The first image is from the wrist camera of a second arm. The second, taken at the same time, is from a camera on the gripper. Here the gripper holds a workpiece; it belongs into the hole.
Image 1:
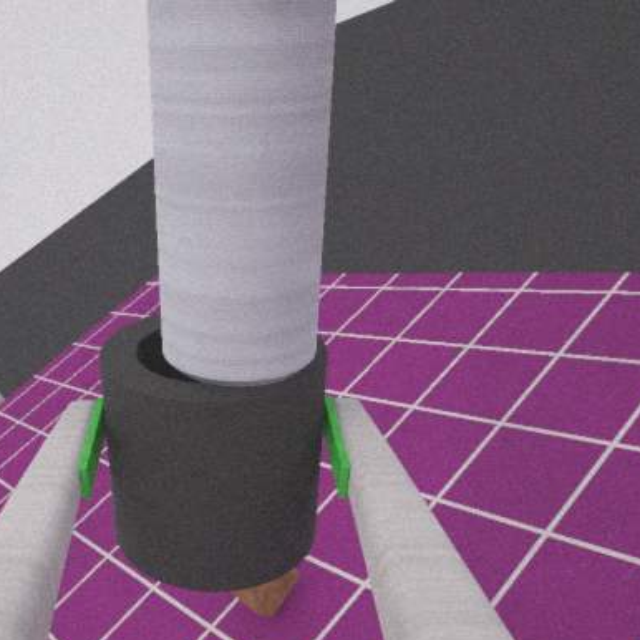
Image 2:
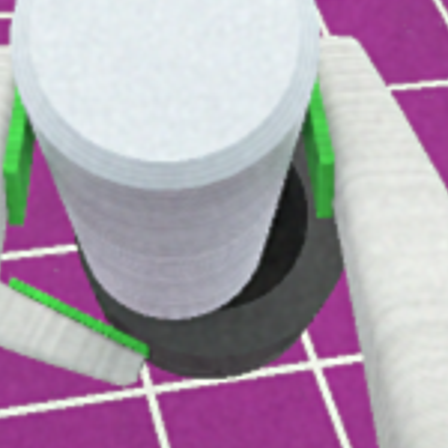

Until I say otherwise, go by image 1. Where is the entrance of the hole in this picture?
(212, 348)
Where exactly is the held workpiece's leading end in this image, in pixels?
(238, 357)
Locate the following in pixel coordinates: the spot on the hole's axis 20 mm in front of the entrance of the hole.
(211, 242)
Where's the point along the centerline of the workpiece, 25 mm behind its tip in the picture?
(239, 218)
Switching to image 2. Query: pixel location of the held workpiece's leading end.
(172, 227)
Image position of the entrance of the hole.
(212, 212)
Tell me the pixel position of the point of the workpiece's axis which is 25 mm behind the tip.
(171, 191)
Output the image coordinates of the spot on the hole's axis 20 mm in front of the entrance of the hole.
(215, 182)
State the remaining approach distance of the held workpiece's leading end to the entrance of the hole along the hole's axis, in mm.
0 mm
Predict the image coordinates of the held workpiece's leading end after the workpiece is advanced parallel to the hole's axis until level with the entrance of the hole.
(172, 227)
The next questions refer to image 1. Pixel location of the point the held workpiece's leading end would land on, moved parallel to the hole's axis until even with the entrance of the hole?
(238, 358)
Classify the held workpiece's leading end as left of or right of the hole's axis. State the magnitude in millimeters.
5 mm right
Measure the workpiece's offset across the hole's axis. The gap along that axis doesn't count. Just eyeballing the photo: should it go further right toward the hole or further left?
It should go further left.
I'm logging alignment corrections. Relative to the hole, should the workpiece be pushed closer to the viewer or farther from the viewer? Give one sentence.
It should be pushed farther from the viewer.
